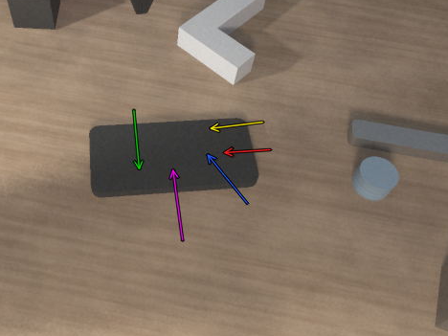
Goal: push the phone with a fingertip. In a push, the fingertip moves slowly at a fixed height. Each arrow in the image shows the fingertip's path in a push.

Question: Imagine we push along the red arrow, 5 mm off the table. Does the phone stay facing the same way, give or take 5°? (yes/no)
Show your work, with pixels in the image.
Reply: The push goes from (270, 149) to (224, 152).
In the image, it goes mostly left.
The center of mass is at (172, 155).
The push's line passes through the center of mass.
Pushing left, through the center of mass, slides it with almost no turn.
Answer: yes
